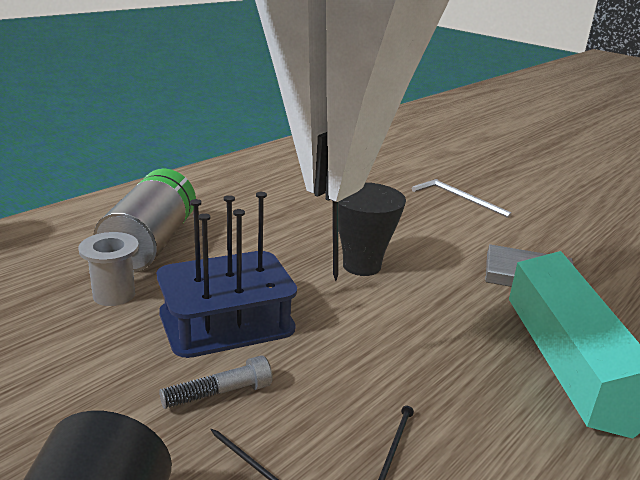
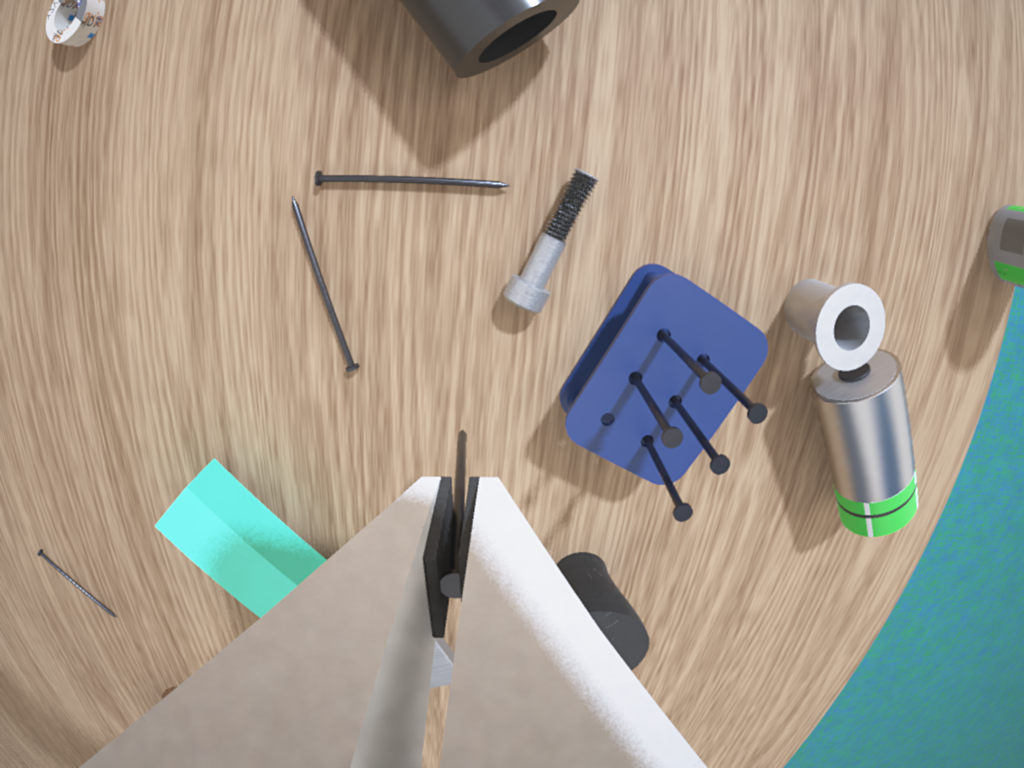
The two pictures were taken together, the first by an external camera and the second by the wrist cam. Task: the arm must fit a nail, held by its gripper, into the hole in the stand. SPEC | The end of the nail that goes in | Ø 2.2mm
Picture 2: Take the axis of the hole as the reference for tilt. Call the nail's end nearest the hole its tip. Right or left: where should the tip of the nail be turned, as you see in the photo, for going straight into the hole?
right
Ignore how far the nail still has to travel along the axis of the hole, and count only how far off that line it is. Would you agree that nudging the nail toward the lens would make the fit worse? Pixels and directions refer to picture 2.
Yes
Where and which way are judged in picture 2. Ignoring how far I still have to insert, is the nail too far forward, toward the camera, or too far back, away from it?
It's too far forward.
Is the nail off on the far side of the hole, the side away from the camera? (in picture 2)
No
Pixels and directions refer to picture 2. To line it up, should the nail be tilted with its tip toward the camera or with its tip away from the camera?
Tilt it 2° with its tip toward the camera.
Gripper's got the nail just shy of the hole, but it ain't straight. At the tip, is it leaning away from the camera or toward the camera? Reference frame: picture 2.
Away
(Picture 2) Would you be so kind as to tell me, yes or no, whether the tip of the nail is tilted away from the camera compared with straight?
Yes
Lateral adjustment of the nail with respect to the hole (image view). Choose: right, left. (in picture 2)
Right
